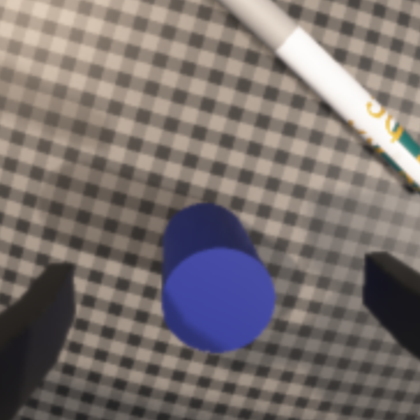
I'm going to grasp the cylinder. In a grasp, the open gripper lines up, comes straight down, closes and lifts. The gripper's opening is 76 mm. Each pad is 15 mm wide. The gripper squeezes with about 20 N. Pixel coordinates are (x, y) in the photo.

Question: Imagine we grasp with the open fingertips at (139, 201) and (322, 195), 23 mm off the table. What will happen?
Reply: A finger catches its edge, and pushes it aside.
